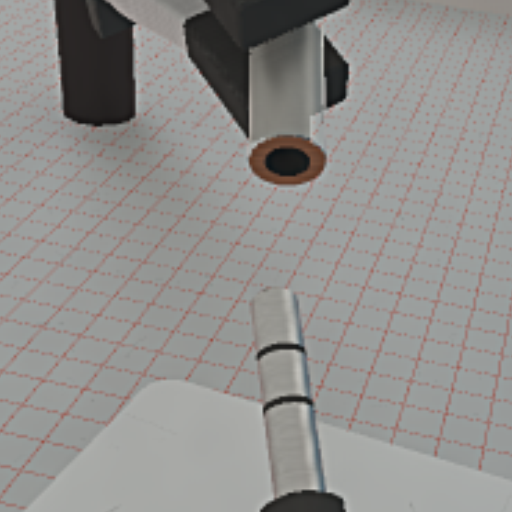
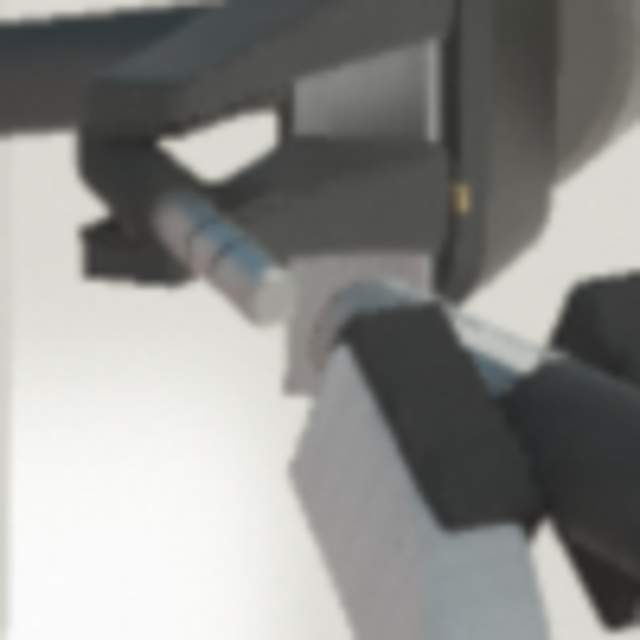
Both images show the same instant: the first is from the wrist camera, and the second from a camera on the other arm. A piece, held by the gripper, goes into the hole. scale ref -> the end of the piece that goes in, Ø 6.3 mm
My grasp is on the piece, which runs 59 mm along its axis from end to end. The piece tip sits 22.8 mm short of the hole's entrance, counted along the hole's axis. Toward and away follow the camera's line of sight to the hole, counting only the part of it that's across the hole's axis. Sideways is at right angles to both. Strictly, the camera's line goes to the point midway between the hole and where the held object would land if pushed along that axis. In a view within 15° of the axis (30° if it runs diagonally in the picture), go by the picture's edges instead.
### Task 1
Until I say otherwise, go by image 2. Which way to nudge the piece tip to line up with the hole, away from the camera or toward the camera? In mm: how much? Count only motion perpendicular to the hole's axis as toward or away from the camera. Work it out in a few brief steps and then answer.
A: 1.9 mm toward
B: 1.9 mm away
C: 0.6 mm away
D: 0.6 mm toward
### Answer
Image 2: leading end at [273, 302], hole at [366, 338]
Image 1: leading end at [273, 296], hole at [287, 161]
Let g be the gap along the axis, d the offset away from image 2's camera, and s the offset downward in image 2
s ≈ 1.2 mm
In image 2 it looks 10.1 mm out along the axis: 0.51 g - 0.86 d + 0.01 s = 10.1
In image 1 it looks 17.3 mm out along the axis: 0.78 g - 0.53 d + 0.34 s = 17.3
Solving: g = 22.9 mm, d = 1.9 mm
=> A
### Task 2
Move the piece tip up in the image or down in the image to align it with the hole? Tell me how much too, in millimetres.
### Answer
Up, 1.2 mm
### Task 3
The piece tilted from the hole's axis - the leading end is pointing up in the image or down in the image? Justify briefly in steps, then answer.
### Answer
Leading end at [273, 302]
50 mm back along its center line: [119, 163]
If it were straight, that would be at [110, 210]
The difference has a component of 45.7 px up in the image
At about 8.35 px/mm, that's 45.7 / 8.35 = 5.5 mm
Its tail end leans asin(5.5 / 50) = 6° that way, so its leading end points down in the image
=> Down
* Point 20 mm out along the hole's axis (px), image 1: [288, 281]
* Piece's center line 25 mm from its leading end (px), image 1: [296, 469]
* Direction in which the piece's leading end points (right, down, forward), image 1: [-0.14, -0.88, 0.45]
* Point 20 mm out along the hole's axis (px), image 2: [277, 290]
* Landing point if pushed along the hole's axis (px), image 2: [374, 358]
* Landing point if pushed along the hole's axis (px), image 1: [273, 157]
